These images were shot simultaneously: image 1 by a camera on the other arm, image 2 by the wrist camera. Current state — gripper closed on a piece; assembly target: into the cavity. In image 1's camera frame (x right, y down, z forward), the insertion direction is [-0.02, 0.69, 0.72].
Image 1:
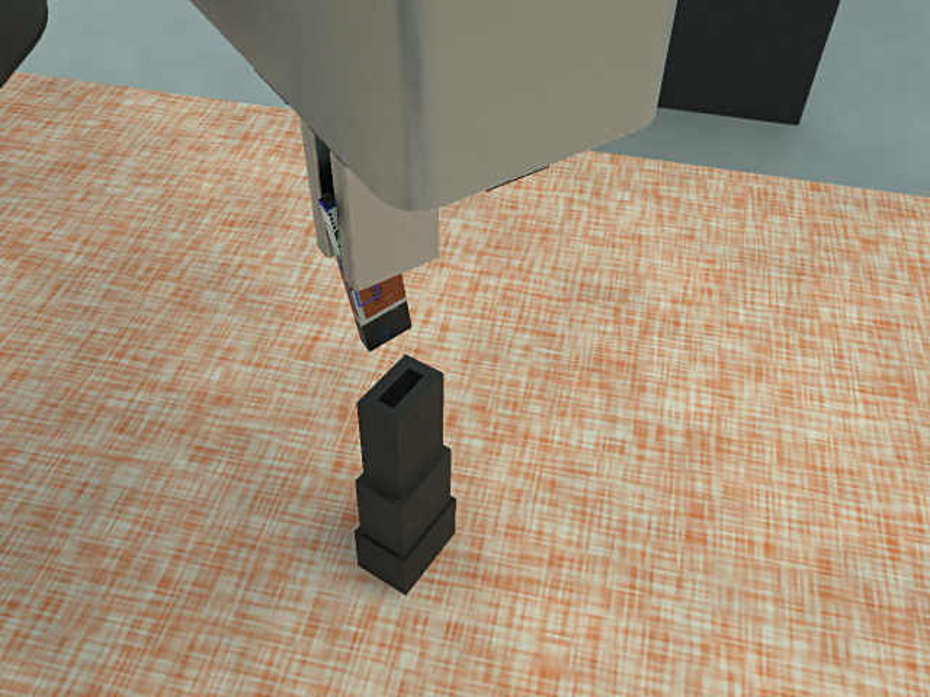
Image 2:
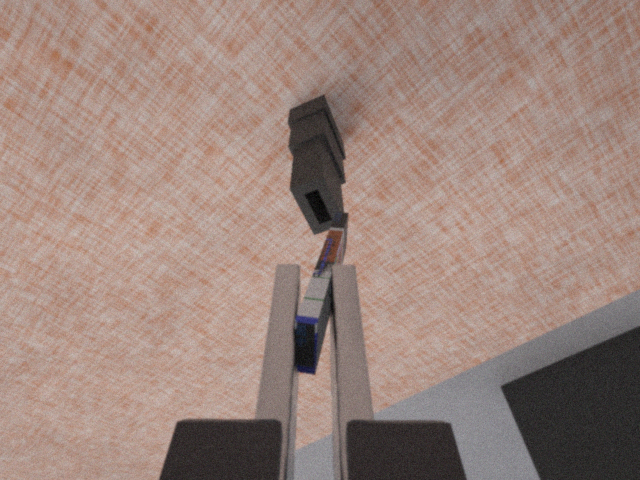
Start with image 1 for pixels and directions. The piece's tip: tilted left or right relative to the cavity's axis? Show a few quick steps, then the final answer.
Tip at (386, 334)
20 mm back along its center line: (377, 297)
If it were straight, that would be at (384, 281)
The difference has a component of 7.1 px left
At about 3.74 px/mm, that's 7.1 / 3.74 = 1.9 mm
Its tail end leans asin(1.9 / 20) = 5° that way, so its tip points right
So: right
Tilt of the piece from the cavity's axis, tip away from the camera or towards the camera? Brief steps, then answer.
If it were straight, the piece would be seen about 45° from end-on
It's seen about 31° from end-on
Its tail end leans 45 - 31 = 14° towards the camera, so its tip points away from the camera
So: away
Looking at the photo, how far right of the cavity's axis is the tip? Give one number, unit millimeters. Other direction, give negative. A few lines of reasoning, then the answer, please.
Tip at (386, 334), cavity at (401, 387)
Gap along the axis ≈ 14.5 mm
Pushed straight in, it lands at (388, 369)
Its miss has a component of 11.4 px left
Scale that way ≈ 3.4 px/mm
Offset = 11.4 / 3.4 = 3.4 mm
So: -3.4
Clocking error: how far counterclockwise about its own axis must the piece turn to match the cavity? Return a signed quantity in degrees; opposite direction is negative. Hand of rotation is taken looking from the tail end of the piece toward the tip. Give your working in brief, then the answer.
Across its tip, its midline runs from (365, 347) to (408, 322)
Matched to the cavity, that would run from (372, 353) to (401, 316)
So it's rolled about 24° clockwise
So: +24
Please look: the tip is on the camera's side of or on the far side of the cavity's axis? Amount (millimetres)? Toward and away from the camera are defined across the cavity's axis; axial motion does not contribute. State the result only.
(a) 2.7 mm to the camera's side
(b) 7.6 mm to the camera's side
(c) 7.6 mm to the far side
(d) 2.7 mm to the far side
c
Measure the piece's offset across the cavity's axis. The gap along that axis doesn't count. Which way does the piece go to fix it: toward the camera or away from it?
Toward the camera, 7.6 mm.
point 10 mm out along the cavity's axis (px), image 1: (400, 364)
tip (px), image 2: (341, 230)
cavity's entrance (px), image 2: (318, 207)
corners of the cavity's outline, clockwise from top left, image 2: (303, 194), (317, 189), (332, 220), (319, 224)
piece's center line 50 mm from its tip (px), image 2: (317, 309)
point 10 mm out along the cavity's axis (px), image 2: (318, 221)
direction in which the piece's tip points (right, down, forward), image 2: [0.17, -0.42, 0.89]
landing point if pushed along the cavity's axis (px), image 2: (339, 208)
